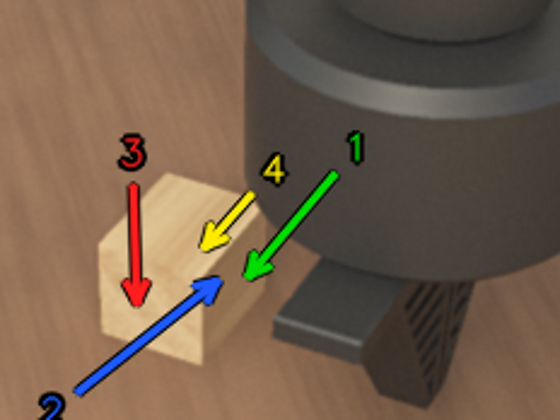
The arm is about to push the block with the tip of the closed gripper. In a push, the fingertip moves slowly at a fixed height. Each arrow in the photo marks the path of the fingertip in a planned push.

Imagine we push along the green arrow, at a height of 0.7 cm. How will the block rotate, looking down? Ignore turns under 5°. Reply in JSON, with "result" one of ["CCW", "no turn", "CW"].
{"result": "CW"}
